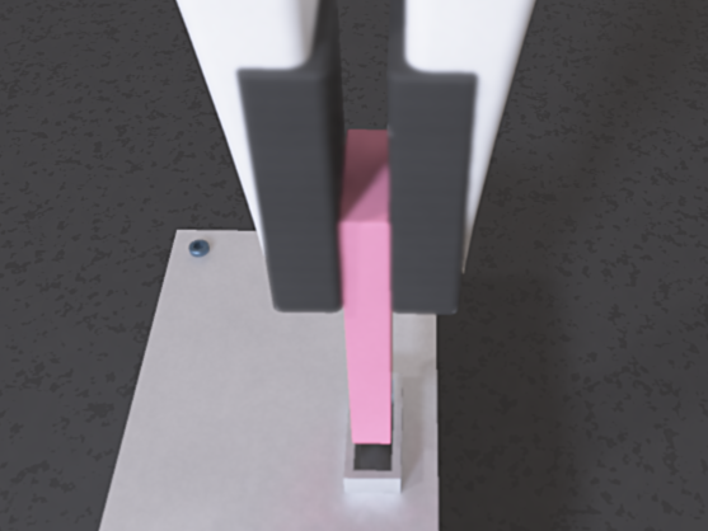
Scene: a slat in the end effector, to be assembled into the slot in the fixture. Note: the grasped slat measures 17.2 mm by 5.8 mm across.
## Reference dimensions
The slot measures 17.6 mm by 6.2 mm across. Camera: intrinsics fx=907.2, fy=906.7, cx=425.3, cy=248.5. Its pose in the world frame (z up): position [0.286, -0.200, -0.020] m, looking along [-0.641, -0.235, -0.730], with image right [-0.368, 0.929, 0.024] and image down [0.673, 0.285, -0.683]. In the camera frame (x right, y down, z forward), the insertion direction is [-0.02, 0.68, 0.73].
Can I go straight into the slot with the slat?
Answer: Yes. It's lined up and straight, so push it straight in.
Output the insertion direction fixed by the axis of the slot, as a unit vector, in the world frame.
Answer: [0.00, 0.00, -1.00]
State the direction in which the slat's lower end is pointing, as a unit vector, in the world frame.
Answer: [0.00, 0.00, -1.00]
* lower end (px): (373, 396)
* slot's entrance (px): (374, 423)
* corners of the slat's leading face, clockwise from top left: (358, 353), (392, 353), (390, 443), (352, 443)
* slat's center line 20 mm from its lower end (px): (371, 317)
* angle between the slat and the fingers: 2°
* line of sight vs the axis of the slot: 32°
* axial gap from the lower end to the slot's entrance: 8 mm
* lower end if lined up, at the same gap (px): (373, 396)
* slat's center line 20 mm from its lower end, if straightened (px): (371, 318)
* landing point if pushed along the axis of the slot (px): (374, 423)
